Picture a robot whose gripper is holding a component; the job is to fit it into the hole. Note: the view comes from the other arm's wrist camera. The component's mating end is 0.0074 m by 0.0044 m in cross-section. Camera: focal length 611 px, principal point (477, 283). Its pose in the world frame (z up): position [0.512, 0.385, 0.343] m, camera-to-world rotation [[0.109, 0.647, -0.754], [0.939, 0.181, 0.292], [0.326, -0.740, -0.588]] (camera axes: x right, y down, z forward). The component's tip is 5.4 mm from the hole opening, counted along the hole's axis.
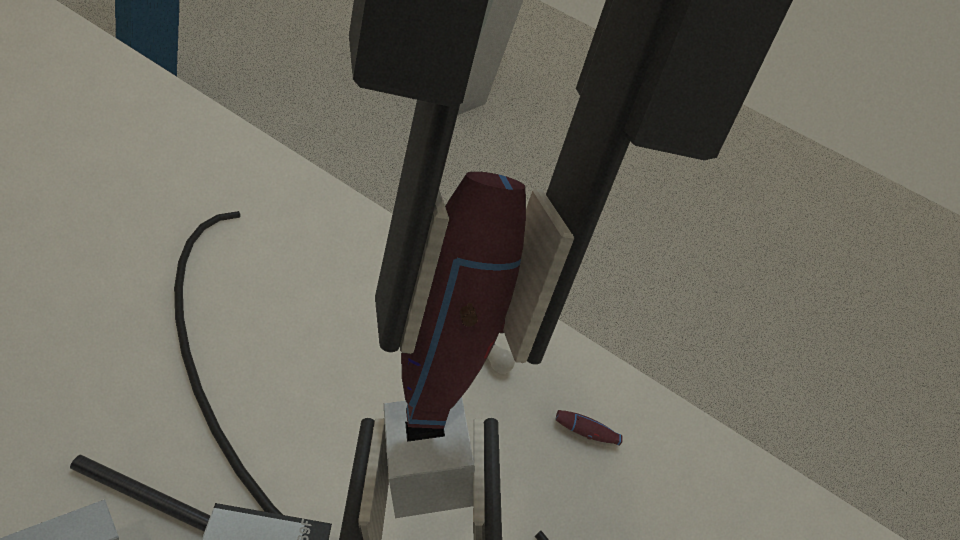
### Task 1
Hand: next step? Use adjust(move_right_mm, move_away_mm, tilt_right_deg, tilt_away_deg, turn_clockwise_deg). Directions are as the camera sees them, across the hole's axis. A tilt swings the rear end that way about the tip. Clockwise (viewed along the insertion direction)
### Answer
adjust(0.0, 1.4, -16, -11, 0)

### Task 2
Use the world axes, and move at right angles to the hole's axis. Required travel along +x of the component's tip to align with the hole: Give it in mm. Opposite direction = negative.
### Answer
-1.4

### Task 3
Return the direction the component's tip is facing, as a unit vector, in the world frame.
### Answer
[0.14, 0.05, -0.99]

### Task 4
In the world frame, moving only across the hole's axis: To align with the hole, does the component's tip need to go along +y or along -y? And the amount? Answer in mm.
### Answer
-y, 0.1 mm

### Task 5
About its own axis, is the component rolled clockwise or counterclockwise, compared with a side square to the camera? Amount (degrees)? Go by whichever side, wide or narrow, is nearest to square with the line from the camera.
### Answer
counterclockwise, 19°

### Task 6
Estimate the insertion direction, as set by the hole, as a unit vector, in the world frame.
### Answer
[-0.06, 0.32, -0.95]
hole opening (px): (424, 428)
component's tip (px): (424, 420)
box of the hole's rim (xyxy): [405, 416, 445, 441]
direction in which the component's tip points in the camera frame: [-0.26, 0.83, 0.49]
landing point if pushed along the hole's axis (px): (425, 434)
